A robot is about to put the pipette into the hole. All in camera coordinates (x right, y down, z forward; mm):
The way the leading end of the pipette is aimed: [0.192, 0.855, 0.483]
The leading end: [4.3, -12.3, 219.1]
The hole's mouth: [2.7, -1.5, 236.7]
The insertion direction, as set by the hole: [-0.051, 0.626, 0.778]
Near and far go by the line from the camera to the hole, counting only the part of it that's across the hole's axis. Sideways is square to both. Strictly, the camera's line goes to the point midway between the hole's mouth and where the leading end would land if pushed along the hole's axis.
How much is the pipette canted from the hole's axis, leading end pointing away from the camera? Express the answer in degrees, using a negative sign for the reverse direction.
-20.8
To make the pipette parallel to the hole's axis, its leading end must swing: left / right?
left
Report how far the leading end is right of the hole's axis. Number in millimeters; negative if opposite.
0.8
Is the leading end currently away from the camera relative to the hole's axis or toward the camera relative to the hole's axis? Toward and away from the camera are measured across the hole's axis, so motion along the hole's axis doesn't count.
toward
